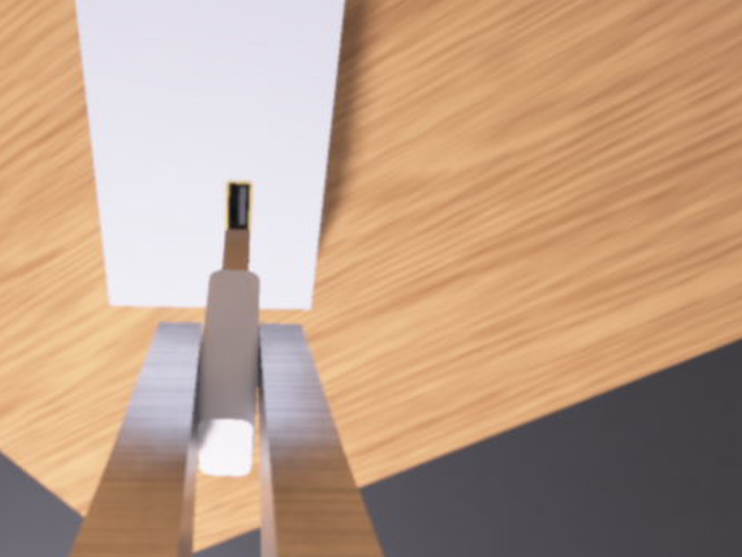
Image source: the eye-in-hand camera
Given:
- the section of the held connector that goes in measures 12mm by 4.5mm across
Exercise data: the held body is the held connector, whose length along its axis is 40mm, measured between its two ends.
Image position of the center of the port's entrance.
[238, 207]

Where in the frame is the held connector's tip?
[237, 255]

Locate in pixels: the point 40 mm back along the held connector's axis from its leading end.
[225, 447]

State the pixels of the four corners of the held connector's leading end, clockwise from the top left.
[224, 228], [250, 229], [248, 280], [224, 279]

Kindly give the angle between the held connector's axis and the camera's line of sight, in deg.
41°

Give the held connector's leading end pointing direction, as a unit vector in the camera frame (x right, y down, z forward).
[0.04, -0.73, 0.69]

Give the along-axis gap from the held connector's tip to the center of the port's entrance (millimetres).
38.9 mm

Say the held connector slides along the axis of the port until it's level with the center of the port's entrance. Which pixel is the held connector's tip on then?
[237, 164]

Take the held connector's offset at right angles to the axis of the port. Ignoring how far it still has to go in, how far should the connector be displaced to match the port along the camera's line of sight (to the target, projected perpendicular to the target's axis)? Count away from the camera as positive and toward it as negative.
+10.8 mm

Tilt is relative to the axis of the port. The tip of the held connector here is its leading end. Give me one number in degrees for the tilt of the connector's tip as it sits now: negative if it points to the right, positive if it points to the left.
-2°

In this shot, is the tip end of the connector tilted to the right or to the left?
It's tilted to the right.

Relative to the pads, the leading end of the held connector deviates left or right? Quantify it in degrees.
Right, 2°

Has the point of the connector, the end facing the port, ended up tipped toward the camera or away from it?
Toward the camera
